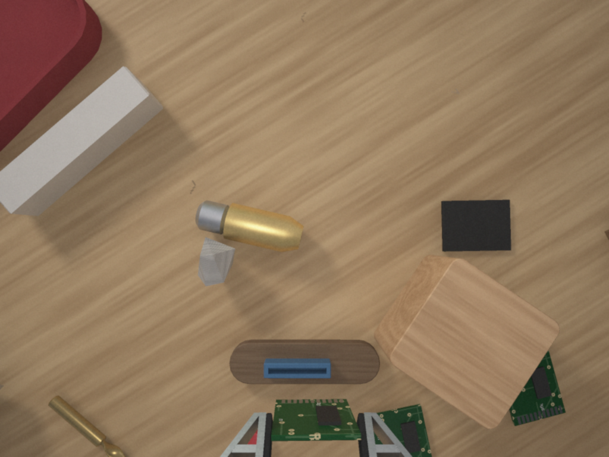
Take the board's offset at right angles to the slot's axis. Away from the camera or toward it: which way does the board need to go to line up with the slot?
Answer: away
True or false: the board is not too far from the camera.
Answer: True
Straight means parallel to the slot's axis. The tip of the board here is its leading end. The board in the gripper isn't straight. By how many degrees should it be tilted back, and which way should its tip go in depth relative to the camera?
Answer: 5°, tip toward the camera
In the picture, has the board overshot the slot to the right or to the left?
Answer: It has overshot to the right.
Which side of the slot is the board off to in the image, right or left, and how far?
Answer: Right, 5.6 mm
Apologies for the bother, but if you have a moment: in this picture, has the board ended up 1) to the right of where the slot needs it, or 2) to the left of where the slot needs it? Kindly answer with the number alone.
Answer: 1
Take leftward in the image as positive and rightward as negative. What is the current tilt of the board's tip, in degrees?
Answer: 2°
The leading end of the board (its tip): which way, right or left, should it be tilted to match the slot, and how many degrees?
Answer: Right, 2°
